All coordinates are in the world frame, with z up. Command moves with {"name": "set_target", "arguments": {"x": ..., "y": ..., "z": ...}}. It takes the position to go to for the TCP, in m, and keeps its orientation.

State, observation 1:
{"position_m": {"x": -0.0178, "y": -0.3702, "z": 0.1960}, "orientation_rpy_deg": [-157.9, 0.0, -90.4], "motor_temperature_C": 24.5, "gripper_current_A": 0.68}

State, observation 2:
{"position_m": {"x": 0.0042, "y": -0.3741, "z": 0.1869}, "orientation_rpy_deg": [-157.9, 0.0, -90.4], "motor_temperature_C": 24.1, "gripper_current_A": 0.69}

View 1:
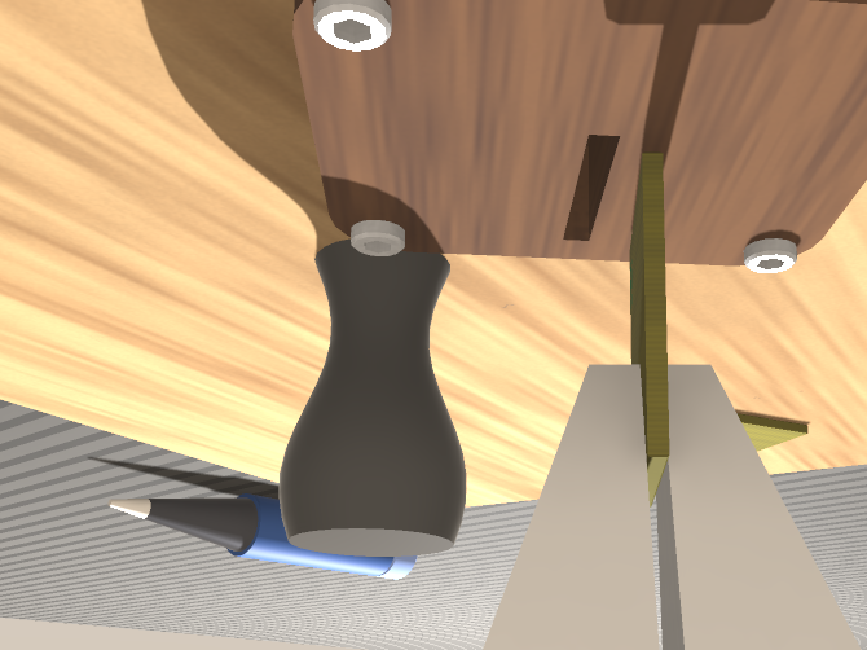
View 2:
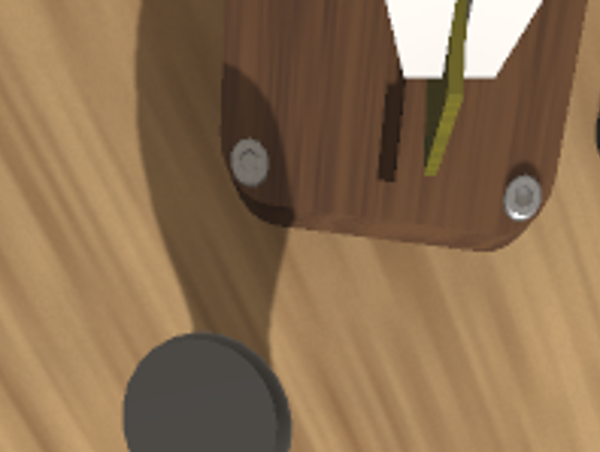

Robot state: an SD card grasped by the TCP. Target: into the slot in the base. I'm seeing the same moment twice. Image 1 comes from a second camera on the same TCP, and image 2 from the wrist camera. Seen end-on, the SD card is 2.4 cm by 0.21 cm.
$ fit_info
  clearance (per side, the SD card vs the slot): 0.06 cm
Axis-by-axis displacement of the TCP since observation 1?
{"x": 0.0220, "y": -0.0039, "z": -0.0091}
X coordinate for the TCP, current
0.0042
